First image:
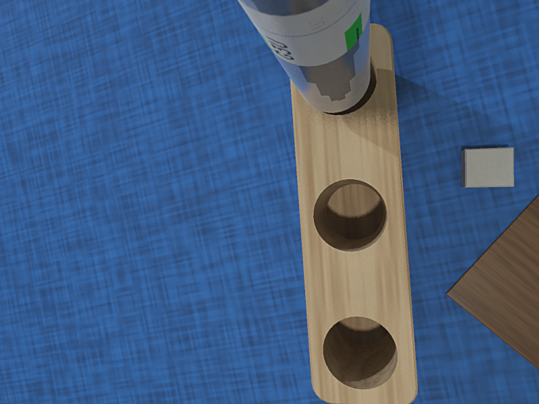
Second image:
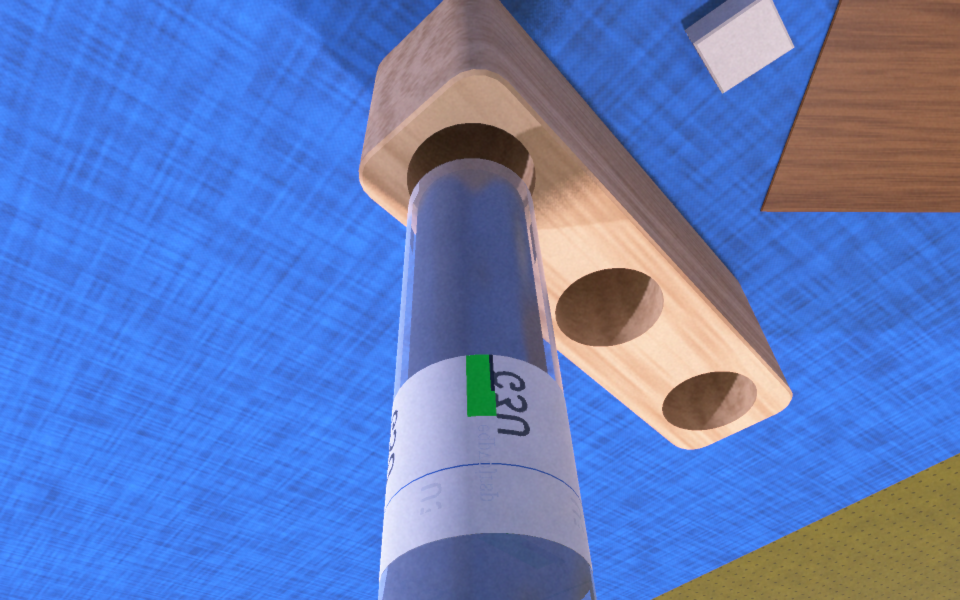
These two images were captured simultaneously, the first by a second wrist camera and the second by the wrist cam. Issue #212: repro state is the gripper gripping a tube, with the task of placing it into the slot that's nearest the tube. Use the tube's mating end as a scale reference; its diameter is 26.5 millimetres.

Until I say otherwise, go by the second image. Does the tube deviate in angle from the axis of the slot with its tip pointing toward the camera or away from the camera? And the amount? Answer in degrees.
0.0°

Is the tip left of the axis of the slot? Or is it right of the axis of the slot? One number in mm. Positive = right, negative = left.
-0.4

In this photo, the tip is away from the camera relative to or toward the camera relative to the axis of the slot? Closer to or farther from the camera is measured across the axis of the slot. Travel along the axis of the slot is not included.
away
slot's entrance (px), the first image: [339, 79]
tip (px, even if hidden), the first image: [333, 77]
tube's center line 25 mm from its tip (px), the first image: [326, 53]
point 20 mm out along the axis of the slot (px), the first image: [335, 61]
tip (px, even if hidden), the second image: [470, 210]
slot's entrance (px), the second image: [471, 181]
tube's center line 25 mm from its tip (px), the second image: [474, 288]
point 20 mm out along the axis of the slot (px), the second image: [473, 237]
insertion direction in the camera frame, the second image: [-0.03, -0.68, 0.73]
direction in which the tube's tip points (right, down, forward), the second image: [-0.03, -0.68, 0.73]
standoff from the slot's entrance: 7.6 mm
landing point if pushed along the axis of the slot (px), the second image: [470, 190]
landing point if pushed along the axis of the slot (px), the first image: [335, 83]

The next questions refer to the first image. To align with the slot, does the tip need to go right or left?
right

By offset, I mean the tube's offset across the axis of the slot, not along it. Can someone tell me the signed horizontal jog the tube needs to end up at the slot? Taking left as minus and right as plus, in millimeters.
+2.0 mm
